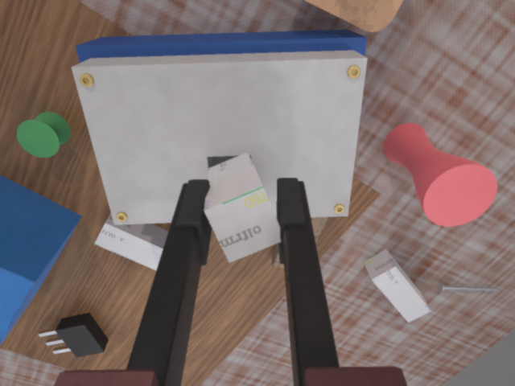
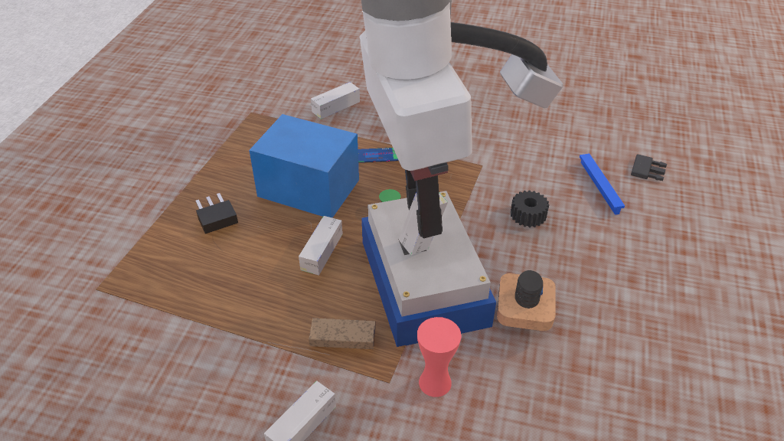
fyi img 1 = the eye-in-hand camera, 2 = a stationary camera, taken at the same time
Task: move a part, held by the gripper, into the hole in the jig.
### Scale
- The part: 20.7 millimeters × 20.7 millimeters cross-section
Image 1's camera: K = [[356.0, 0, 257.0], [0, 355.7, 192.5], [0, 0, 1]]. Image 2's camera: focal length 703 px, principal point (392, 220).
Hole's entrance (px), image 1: (230, 175)
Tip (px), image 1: (236, 178)
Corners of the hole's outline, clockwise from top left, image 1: (207, 156), (251, 155), (252, 193), (210, 194)
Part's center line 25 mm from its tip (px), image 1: (239, 193)
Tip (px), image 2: (413, 244)
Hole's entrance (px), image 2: (412, 244)
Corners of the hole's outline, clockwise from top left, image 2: (398, 239), (420, 234), (426, 250), (404, 255)
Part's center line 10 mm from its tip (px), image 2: (416, 237)
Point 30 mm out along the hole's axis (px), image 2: (413, 222)
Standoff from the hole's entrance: 4 mm
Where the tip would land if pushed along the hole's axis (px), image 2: (413, 247)
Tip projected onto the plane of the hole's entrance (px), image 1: (236, 175)
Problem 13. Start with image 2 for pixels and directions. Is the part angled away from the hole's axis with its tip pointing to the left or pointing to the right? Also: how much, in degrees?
Left, 13.7°
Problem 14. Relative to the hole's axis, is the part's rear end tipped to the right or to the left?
Right
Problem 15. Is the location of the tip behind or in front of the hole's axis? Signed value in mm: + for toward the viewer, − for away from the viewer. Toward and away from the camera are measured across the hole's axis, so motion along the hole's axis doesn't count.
+3
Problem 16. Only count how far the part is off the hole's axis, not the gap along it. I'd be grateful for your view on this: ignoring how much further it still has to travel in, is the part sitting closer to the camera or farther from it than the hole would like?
closer
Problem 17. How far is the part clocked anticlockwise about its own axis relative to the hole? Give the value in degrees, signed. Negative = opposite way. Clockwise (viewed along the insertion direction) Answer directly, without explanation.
+19.5
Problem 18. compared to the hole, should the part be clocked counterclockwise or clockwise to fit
clockwise
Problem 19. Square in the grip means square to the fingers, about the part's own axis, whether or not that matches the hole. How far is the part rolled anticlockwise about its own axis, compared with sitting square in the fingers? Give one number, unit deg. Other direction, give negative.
+20.5
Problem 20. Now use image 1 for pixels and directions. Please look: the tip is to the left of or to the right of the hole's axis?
Right
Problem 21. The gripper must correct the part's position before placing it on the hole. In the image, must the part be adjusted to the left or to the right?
To the left
